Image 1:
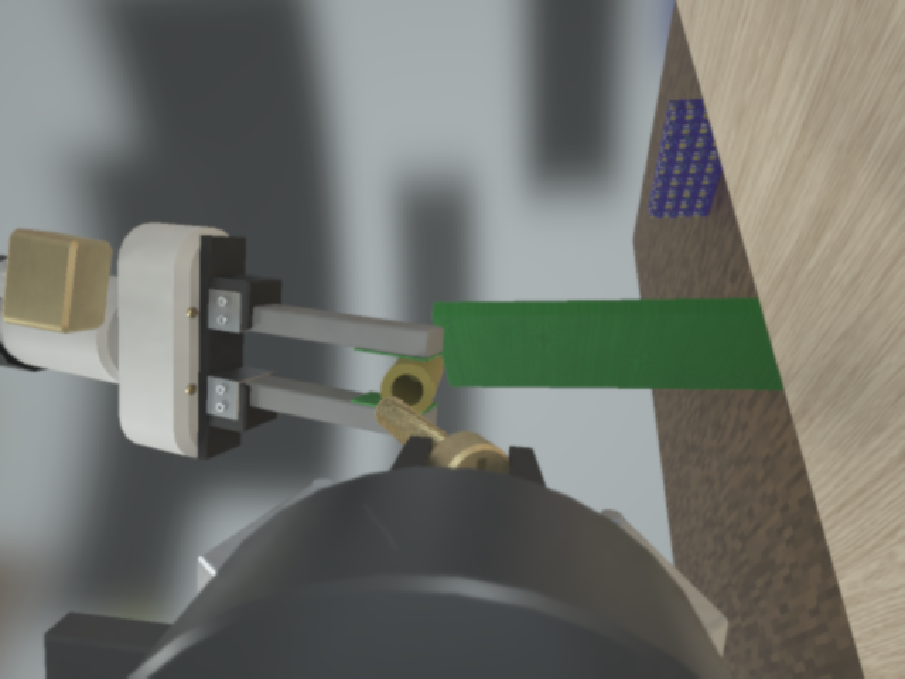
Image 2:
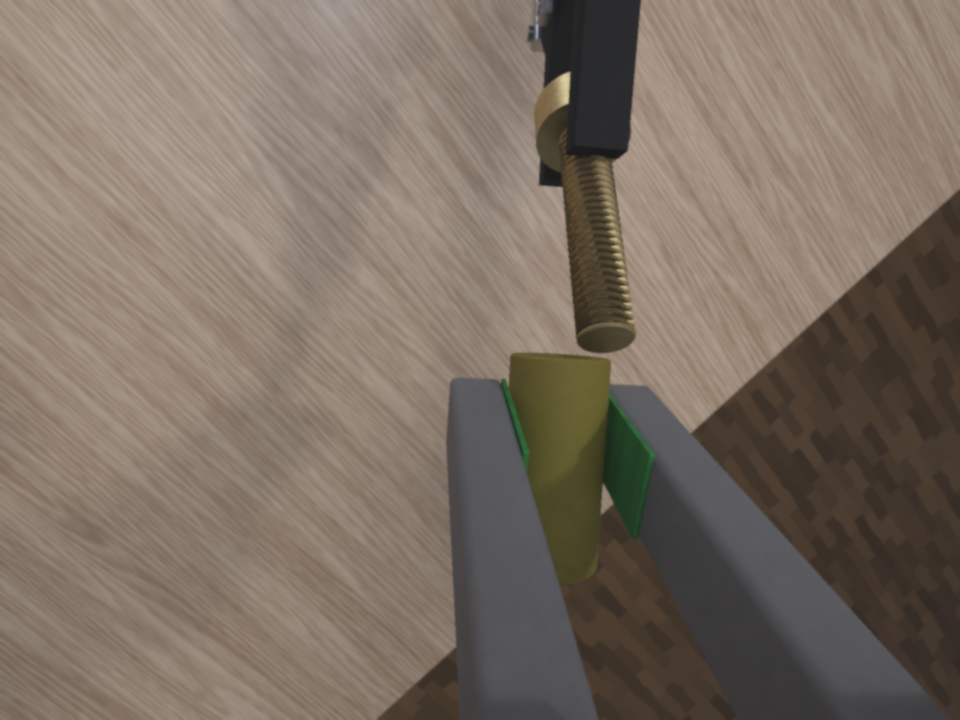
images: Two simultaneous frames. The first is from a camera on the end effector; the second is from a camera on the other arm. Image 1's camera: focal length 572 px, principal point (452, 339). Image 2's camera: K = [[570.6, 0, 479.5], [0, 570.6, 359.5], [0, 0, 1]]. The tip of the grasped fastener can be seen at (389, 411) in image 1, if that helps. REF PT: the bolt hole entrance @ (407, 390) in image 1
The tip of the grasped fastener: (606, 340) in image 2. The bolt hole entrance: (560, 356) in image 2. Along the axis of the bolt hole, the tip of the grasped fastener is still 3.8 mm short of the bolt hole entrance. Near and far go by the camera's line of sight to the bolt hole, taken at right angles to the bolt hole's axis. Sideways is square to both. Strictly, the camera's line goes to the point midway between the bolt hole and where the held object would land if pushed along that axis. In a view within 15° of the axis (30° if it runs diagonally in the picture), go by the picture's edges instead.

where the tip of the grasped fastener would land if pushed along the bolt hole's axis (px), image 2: (604, 359)
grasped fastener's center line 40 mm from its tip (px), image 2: (588, 188)
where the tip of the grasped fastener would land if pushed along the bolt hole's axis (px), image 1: (391, 408)
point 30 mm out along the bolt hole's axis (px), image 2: (569, 208)
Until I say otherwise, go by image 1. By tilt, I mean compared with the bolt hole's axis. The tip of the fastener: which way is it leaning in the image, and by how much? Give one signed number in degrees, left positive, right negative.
28.1°
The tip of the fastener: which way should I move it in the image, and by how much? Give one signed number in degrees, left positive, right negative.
-28.1°
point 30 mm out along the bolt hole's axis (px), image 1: (394, 413)
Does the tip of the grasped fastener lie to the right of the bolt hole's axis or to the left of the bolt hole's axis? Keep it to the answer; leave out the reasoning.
left
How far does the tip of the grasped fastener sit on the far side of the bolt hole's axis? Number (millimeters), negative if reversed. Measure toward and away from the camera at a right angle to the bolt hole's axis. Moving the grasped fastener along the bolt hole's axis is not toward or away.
9
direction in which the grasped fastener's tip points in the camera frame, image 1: [-0.46, -0.19, 0.87]
